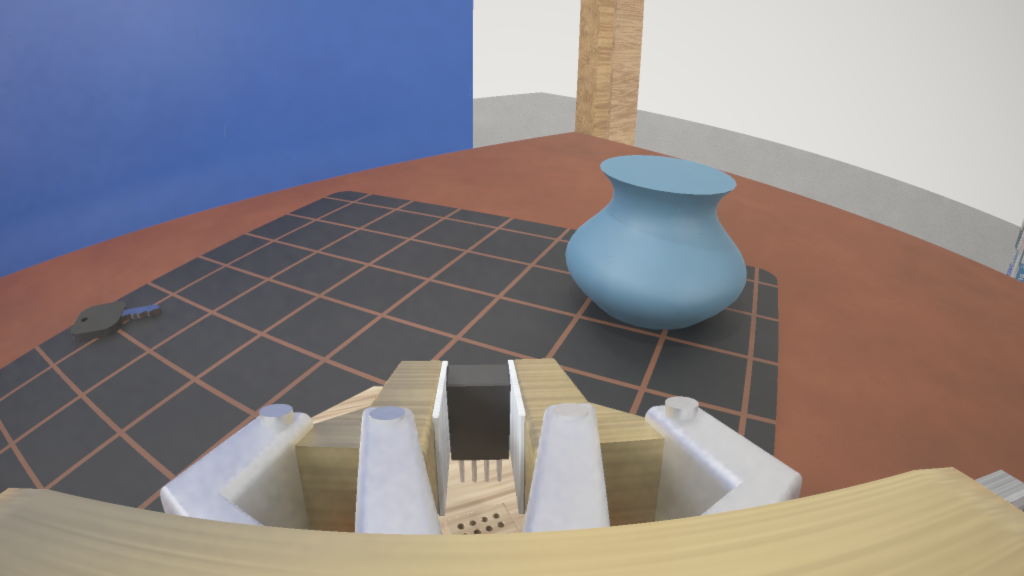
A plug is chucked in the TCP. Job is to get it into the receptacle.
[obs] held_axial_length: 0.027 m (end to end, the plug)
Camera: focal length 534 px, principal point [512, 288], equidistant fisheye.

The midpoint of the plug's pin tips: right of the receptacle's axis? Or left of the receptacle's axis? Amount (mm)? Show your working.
Tip at [480, 475], receptacle at [481, 525]
Gap along the axis ≈ 5.3 mm
Pushed straight in, it lands at [481, 491]
Its miss has a component of 1.3 px right
Scale that way ≈ 4.83 px/mm
Offset = 1.3 / 4.83 = 0.3 mm
Answer: Right, 0.3 mm

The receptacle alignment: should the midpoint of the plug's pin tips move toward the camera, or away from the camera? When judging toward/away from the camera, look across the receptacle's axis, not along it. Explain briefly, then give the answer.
Tip at [480, 475], receptacle at [481, 525]
Gap along the axis ≈ 5.3 mm
Pushed straight in, it lands at [481, 491]
Its miss has a component of 33.4 px away from the camera
Scale that way ≈ 3.68 px/mm
Offset = 33.4 / 3.68 = 9.1 mm
Answer: Toward

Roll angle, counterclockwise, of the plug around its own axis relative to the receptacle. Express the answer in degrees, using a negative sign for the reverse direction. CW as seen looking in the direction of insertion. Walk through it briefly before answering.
Across its tip, its midline runs from [460, 476] to [500, 475]
Matched to the receptacle, that would run from [461, 481] to [499, 470]
So it's rolled about 20° clockwise
Answer: -20

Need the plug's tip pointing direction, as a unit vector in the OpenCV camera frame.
[-0.02, 0.88, 0.47]

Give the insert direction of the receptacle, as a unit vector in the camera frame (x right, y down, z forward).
[-0.02, 0.88, 0.47]

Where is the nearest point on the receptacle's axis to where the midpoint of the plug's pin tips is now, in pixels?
[480, 509]
